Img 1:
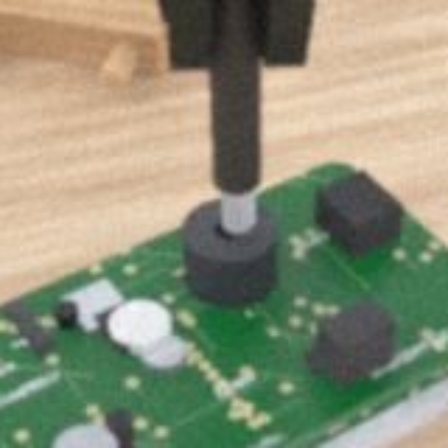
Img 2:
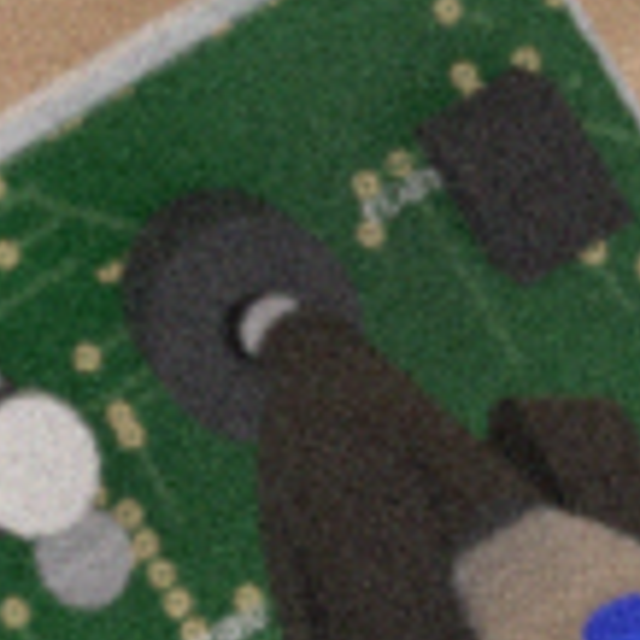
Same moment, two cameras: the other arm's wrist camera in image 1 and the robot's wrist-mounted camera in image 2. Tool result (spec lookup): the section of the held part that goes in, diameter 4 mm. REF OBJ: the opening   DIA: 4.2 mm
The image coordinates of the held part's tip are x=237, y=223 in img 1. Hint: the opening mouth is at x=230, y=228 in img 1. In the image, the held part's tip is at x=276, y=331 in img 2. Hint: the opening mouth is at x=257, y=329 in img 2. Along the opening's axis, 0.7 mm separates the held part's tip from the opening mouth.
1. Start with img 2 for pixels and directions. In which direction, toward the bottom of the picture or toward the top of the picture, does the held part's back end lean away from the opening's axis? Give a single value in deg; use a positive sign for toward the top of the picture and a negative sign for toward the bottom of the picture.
0
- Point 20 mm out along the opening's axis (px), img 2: x=354, y=430
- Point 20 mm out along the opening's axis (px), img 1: x=228, y=105
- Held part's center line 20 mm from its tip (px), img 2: x=377, y=432
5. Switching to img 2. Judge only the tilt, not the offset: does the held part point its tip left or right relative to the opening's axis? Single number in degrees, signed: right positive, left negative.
0
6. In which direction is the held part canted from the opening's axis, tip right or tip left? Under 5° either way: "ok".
ok
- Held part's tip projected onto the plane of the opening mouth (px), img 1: x=237, y=227
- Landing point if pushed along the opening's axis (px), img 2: x=273, y=328
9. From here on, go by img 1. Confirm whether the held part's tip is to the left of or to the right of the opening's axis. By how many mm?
1 mm right
